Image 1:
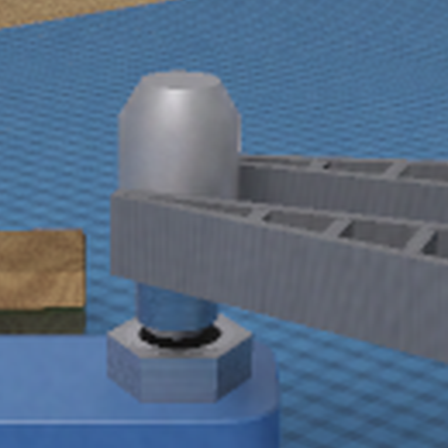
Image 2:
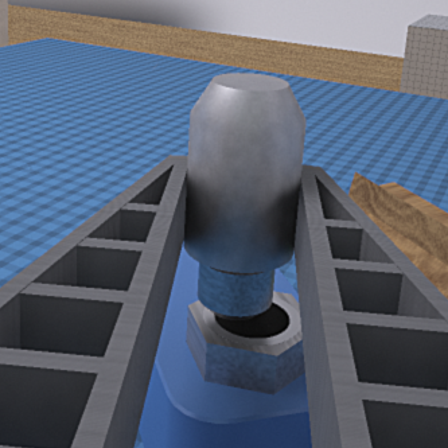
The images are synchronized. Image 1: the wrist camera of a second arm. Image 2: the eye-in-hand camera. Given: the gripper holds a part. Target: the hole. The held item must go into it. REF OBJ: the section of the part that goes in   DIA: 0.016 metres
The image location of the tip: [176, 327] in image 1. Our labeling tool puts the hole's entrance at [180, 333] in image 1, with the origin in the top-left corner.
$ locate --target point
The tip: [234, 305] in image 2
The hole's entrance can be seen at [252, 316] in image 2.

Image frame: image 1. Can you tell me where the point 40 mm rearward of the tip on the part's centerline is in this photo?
[180, 127]
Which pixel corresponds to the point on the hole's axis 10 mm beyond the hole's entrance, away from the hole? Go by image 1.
[180, 285]
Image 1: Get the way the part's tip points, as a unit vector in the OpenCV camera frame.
[-0.04, 0.98, 0.19]
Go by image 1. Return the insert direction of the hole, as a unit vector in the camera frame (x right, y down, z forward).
[-0.04, 0.98, 0.19]
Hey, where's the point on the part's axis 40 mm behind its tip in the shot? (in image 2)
[247, 126]
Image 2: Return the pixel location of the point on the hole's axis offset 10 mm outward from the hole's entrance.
[255, 275]
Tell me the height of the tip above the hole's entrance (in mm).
3 mm
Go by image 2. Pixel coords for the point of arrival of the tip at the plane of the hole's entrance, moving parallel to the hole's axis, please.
[233, 317]
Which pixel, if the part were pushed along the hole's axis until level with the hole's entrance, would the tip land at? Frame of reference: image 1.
[176, 341]
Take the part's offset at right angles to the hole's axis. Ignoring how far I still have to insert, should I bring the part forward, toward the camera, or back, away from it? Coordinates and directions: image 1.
I should bring it back.
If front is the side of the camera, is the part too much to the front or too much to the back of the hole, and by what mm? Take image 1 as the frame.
Too much to the front, 4 mm.
